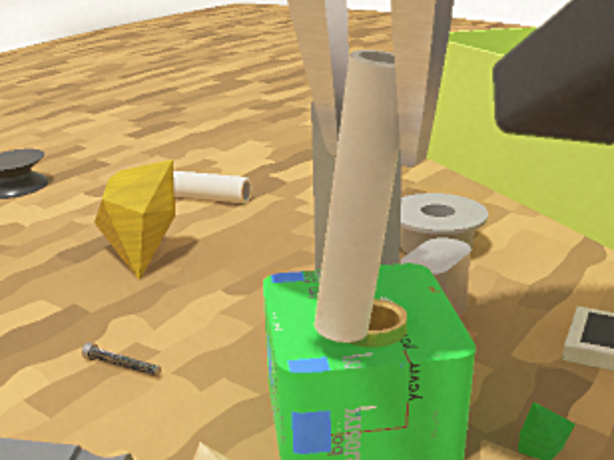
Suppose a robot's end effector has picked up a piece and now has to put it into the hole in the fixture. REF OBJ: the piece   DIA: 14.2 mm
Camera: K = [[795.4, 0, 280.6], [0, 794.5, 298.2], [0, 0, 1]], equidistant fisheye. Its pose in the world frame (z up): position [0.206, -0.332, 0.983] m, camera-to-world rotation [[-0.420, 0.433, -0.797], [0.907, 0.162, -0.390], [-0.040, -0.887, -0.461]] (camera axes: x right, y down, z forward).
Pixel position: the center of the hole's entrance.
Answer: [371, 315]

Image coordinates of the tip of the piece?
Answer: [341, 326]

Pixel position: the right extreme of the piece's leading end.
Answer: [368, 329]

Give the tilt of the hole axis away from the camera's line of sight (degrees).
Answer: 61.2

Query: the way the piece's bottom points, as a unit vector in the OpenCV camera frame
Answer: [-0.09, 0.85, 0.52]

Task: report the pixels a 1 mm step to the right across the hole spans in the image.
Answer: 3.6

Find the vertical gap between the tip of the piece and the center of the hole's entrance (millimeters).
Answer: 3

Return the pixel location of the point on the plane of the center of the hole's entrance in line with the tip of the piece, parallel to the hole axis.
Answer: [341, 336]

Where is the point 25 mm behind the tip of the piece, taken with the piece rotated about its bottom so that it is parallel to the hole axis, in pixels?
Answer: [340, 238]

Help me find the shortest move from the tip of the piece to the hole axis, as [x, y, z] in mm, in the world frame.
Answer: [-13.5, 3.8, 0.0]

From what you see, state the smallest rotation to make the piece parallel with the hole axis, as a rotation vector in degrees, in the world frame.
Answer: [8, 0, 0]

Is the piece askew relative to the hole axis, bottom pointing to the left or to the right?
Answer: left

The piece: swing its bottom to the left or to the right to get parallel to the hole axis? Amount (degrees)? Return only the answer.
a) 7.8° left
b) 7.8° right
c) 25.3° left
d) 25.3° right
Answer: b

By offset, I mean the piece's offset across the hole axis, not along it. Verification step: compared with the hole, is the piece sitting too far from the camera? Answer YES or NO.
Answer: NO

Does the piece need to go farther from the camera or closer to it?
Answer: Farther from the camera, by 11 mm.

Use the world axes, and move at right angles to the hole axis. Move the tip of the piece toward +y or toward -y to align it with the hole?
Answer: +y

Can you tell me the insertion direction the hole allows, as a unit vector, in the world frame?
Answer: [0.00, 0.00, -1.00]

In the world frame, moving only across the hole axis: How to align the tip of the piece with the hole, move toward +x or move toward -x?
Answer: -x

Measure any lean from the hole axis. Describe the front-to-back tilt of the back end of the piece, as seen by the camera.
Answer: Leaning toward the camera
